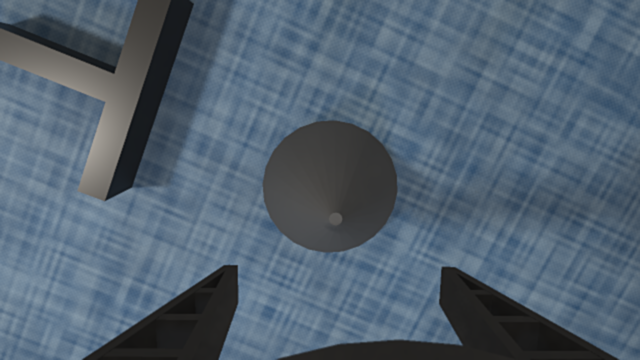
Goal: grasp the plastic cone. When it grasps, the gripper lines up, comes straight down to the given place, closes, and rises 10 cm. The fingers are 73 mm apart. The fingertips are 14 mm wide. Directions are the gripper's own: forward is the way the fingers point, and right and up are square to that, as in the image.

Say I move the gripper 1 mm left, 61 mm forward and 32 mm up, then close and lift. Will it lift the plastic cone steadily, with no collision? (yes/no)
no

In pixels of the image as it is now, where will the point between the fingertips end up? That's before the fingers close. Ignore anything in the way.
[332, 170]

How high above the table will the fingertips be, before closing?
45 mm
